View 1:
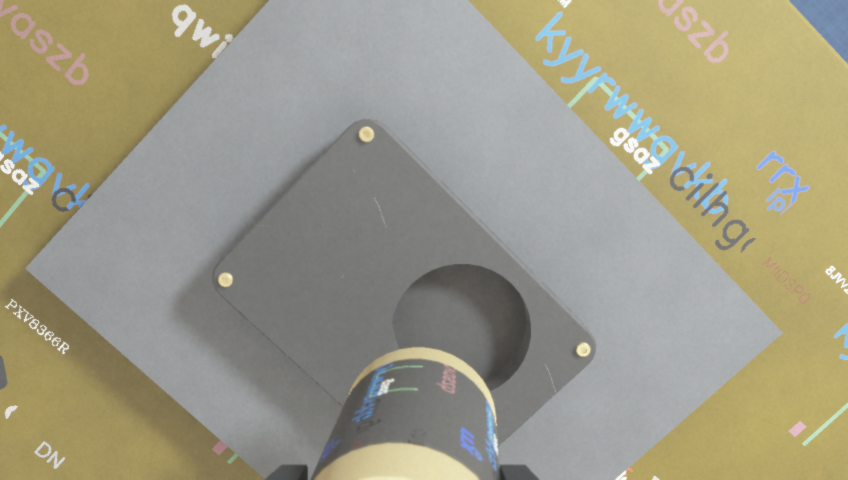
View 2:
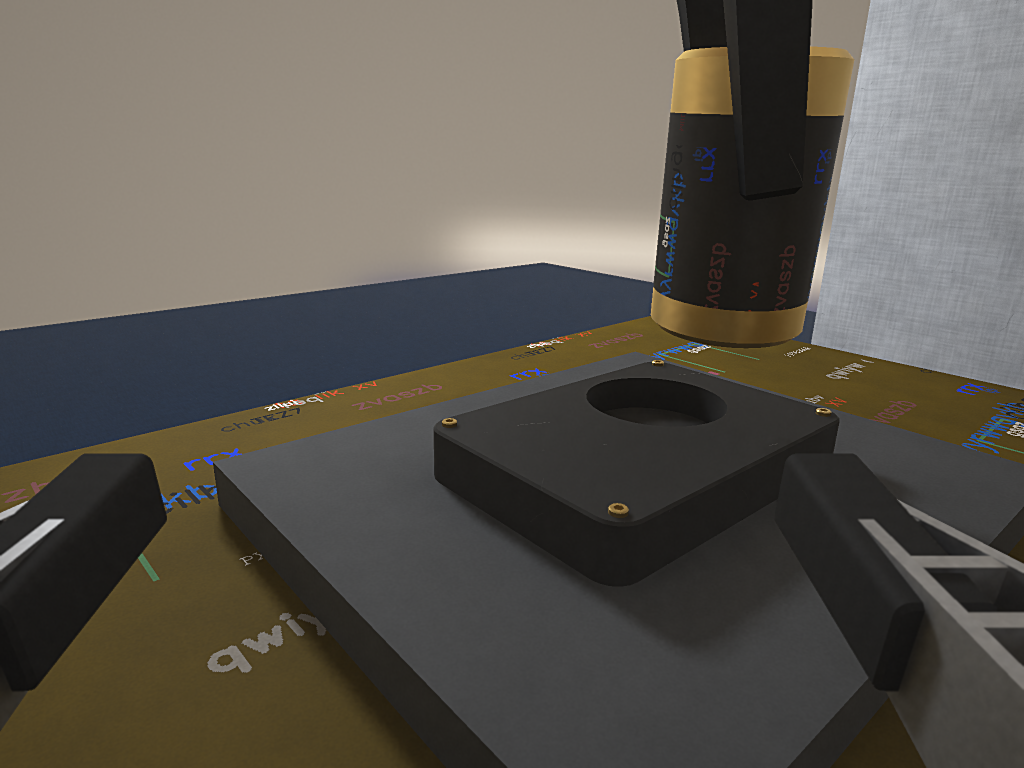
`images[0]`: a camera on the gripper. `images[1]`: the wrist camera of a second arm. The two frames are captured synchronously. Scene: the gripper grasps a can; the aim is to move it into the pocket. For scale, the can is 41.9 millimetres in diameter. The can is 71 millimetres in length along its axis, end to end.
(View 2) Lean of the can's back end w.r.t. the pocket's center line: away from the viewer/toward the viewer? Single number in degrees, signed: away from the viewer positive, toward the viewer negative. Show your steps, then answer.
If it were straight, the can would be seen about 77° from end-on
It's seen about 73° from end-on
Its back end leans 77 - 73 = 4° toward the viewer, so its leading end points away from the viewer
Answer: -4
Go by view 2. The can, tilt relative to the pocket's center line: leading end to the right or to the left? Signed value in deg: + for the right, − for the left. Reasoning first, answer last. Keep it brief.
Leading end at [723, 325]
30 mm back along its center line: [738, 220]
If it were straight, that would be at [737, 219]
The difference has a component of 1.2 px to the right
At about 3.84 px/mm, that's 1.2 / 3.84 = 0.3 mm
Its back end leans asin(0.3 / 30) = 1° that way, so its leading end points to the left
Answer: -1
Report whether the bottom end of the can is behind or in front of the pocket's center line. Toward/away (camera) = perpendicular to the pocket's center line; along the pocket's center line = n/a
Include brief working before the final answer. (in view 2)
View 2: leading end at [723, 325], pocket at [655, 399]
View 1: leading end at [420, 416], pocket at [461, 332]
Let g be the gap along the axis, d the offset away from view 2's camera, and s the offset to the right in view 2
s ≈ 17.6 mm
In view 2 it looks 23.2 mm out along the axis: 0.94 g + 0.34 d - 0.01 s = 23.2
In view 1 it looks -15.3 mm across the axis (right is positive): 0.93 d - 0.36 s = -15.3
Solving: g = 28.4 mm, d = -9.6 mm
Answer: In front
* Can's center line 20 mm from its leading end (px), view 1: [414, 451]
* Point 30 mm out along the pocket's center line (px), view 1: [467, 366]
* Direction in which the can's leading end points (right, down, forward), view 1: [0.07, -0.18, 0.98]
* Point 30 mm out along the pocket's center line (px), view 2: [664, 308]
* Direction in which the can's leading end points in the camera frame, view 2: [-0.01, 0.92, 0.39]
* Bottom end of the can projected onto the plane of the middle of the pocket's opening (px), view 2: [711, 416]
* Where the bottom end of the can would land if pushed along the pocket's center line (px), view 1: [420, 377]
